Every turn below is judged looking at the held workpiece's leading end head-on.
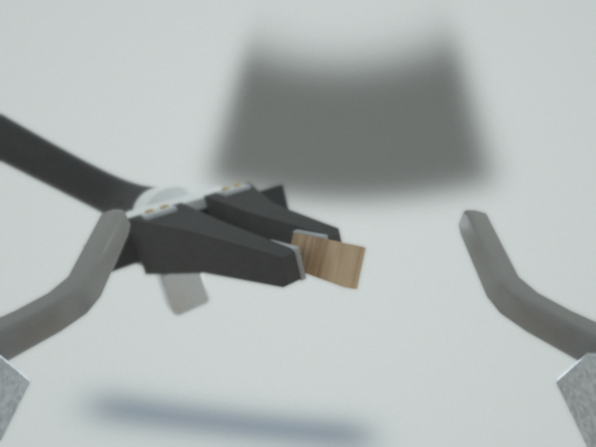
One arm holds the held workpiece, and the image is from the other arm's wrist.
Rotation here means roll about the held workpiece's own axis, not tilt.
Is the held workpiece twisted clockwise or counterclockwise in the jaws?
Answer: Clockwise

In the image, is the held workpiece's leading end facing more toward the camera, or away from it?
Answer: Toward
